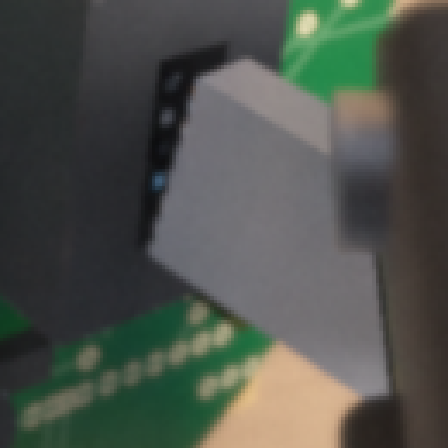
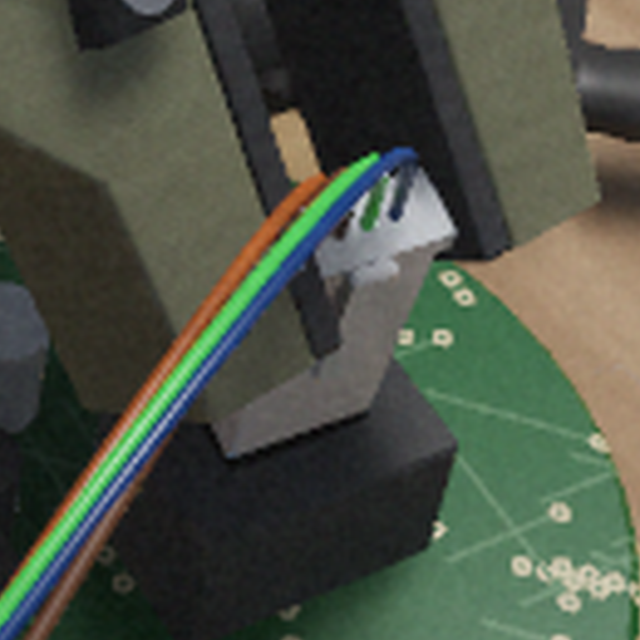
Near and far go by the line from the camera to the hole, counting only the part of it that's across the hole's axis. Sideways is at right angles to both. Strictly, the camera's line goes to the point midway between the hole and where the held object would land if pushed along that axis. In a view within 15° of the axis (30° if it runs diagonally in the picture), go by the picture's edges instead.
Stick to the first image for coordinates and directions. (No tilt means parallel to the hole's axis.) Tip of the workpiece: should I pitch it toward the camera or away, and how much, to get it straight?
Away, 14°
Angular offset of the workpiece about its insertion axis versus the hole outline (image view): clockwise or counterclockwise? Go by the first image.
clockwise
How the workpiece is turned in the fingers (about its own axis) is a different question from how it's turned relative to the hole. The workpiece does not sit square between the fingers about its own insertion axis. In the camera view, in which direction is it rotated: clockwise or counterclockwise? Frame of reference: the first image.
Clockwise
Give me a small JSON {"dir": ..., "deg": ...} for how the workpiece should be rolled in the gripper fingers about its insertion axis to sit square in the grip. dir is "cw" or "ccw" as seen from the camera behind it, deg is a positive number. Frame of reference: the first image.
{"dir": "ccw", "deg": 13}
